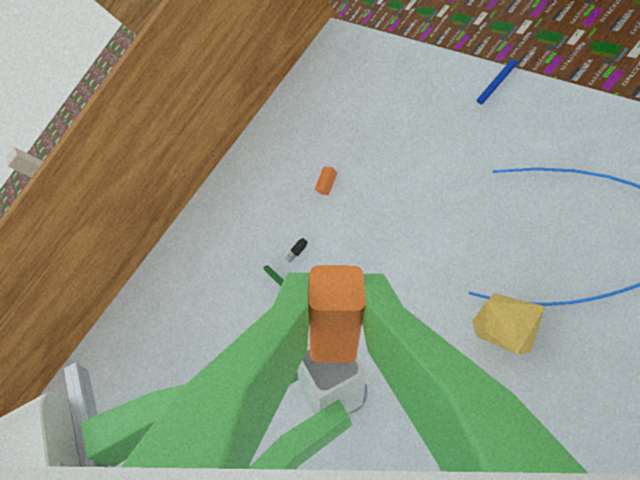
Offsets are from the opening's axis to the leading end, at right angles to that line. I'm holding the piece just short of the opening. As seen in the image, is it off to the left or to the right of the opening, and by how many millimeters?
To the right, 1.2 mm
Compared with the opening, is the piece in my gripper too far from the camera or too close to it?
It's too far from the camera.
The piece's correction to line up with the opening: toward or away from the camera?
Toward
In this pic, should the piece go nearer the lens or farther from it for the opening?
Nearer
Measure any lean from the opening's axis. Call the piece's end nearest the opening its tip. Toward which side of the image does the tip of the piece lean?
Left
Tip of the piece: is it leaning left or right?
Left.
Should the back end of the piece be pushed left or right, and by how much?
Left, 2°
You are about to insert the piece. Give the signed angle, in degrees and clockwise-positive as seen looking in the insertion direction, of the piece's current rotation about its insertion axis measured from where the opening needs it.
+29°
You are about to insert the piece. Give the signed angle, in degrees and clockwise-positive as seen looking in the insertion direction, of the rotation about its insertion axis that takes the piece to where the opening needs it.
-29°
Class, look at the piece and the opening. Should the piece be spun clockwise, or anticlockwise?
anticlockwise
